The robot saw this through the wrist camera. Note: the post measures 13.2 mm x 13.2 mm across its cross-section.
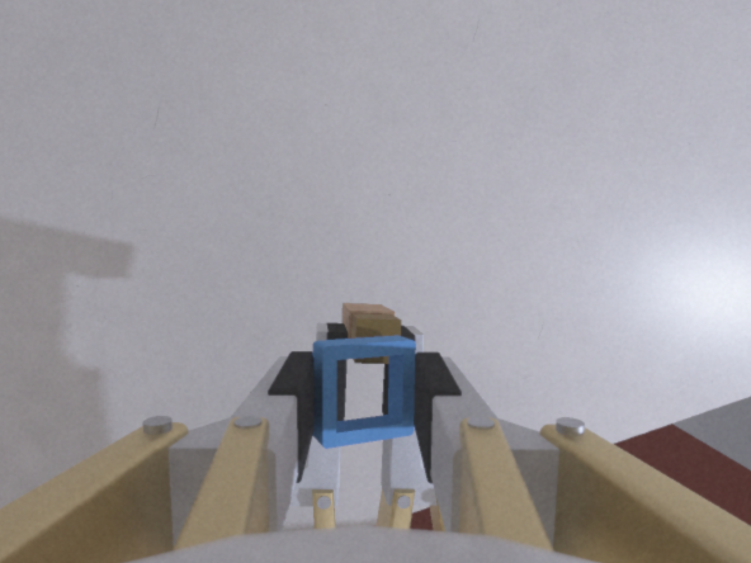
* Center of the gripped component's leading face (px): (357, 385)
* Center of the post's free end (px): (378, 341)
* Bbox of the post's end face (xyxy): [354, 318, 401, 364]
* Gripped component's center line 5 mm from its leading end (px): (365, 389)
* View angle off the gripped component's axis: 27.5 deg
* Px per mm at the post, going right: 3.4
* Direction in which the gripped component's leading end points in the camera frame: [-0.42, -0.10, 0.90]

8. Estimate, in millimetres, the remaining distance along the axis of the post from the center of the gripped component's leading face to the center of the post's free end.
Hard to tell from nearly end-on: probably 0 to 10 mm. A side view would settle it.
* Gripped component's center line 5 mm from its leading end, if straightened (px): (359, 389)
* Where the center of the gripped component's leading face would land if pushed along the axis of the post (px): (355, 380)

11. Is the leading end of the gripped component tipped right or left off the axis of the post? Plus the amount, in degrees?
18.3 deg left

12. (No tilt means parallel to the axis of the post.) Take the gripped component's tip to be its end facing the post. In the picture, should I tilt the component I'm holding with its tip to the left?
No

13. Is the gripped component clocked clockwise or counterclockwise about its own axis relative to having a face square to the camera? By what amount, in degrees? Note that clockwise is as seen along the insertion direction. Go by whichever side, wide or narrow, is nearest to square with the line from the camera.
33.8 deg counterclockwise

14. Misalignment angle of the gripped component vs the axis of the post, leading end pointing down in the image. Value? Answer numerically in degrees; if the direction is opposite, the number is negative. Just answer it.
-2.3

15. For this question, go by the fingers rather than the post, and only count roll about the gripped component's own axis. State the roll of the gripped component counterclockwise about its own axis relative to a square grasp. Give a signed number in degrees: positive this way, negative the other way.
-0.4

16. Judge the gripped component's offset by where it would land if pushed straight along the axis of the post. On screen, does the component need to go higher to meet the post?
Yes
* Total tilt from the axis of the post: 18.5 deg
